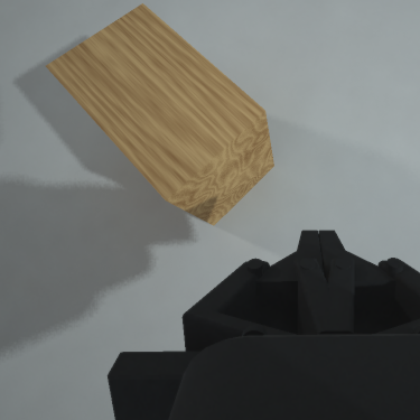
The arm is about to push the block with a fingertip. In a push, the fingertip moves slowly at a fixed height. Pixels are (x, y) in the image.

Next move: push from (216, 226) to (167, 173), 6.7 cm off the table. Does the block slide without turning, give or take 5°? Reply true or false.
false
